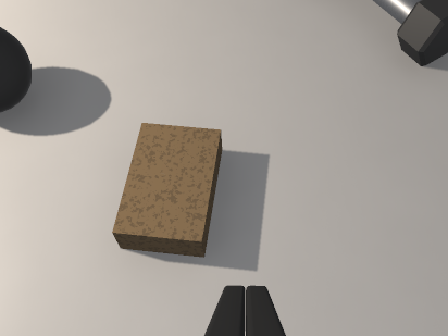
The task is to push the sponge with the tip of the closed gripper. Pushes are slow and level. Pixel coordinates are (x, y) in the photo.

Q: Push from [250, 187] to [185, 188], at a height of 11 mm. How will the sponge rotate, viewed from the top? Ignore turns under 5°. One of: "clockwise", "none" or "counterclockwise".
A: none
